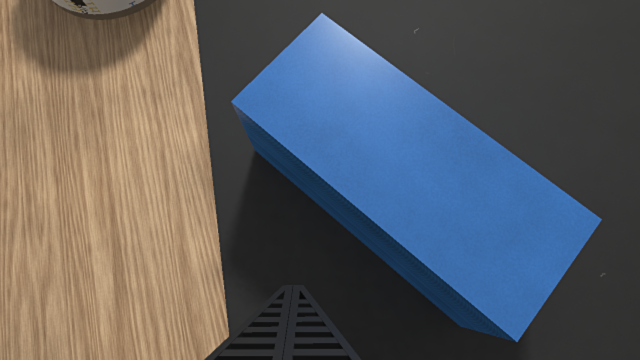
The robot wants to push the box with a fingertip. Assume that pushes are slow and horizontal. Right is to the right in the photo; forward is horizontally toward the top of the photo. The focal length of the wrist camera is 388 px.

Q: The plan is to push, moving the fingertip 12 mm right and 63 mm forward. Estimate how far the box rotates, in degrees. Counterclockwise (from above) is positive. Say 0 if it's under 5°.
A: -18
